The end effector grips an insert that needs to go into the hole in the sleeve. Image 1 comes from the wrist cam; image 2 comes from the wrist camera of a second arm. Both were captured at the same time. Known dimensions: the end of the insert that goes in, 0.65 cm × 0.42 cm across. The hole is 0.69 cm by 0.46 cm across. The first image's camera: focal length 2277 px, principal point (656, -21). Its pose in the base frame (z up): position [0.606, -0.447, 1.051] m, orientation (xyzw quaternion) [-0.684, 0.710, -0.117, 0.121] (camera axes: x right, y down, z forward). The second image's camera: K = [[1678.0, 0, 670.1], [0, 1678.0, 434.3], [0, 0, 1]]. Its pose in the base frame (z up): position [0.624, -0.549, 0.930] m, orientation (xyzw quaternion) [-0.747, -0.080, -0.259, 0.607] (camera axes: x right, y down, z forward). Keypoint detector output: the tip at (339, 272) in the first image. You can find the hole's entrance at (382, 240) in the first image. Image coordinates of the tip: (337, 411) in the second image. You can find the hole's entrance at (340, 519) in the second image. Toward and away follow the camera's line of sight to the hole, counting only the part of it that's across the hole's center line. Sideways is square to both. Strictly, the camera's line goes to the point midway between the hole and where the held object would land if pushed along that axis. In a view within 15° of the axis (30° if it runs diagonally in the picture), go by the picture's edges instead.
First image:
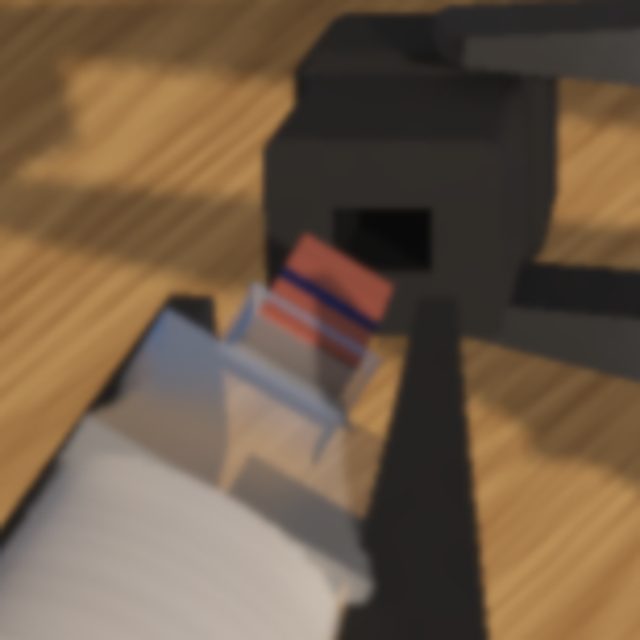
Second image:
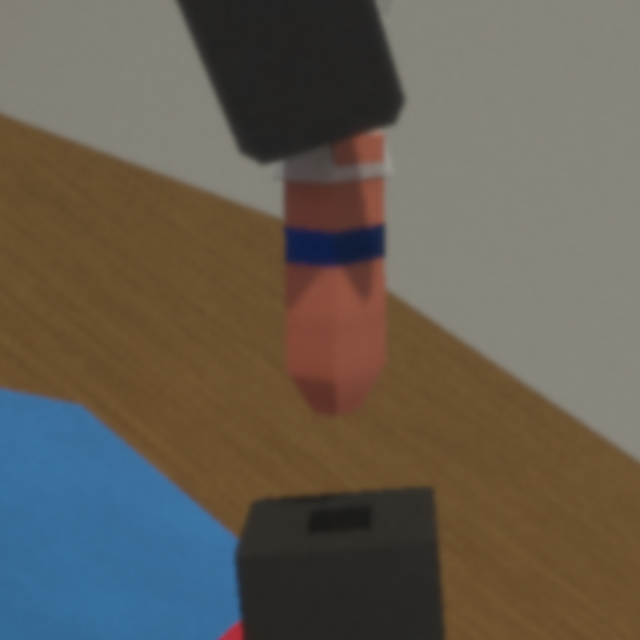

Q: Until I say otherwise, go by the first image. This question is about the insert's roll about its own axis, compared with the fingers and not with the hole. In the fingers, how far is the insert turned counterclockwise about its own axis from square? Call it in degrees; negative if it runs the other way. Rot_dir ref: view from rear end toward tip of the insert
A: -31.9
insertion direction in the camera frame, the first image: [0.03, -0.21, 0.98]
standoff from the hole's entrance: 7.8 mm
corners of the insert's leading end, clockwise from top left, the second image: (313, 413), (337, 405), (360, 408), (336, 417)
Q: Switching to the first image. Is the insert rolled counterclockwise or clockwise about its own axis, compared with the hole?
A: clockwise
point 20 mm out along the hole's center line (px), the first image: (332, 346)
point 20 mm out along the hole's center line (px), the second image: (317, 250)
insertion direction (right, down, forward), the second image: [0.04, 0.97, 0.22]
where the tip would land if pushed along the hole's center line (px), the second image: (345, 513)
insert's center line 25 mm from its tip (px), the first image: (277, 394)
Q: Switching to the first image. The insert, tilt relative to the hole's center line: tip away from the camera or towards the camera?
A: away
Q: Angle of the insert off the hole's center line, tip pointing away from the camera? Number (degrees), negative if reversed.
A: 4.6
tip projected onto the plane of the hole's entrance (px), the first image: (358, 234)
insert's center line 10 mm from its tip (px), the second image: (335, 277)
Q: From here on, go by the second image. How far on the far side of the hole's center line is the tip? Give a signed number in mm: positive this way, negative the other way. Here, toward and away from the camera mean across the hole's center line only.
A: 1.6
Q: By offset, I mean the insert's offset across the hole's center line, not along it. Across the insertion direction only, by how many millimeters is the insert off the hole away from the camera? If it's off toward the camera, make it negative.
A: +1.6 mm
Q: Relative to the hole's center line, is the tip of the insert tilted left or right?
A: left
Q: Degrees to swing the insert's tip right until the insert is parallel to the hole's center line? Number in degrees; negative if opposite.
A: 4.0
